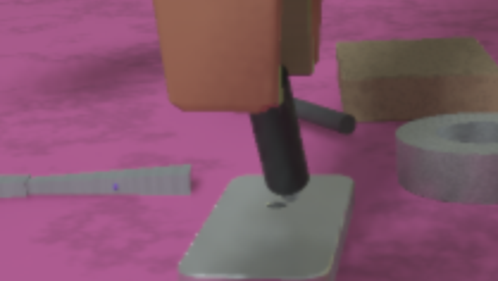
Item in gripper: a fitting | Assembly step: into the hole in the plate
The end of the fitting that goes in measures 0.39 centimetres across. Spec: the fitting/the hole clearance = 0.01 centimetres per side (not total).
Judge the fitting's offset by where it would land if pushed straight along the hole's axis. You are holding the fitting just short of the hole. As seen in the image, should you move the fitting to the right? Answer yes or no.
No
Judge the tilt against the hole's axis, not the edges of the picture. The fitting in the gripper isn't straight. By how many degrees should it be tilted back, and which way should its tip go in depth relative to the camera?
33°, tip toward the camera
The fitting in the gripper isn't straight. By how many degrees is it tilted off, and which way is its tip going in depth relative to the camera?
33°, tip away from the camera
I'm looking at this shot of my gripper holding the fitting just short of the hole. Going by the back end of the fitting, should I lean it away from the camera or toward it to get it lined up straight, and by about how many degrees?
Away from the camera, 33°
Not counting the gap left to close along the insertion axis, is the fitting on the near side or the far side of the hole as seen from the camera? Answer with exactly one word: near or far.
near
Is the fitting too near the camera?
Yes
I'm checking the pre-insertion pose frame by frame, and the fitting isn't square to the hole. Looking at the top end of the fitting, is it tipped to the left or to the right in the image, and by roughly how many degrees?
To the left, about 7°
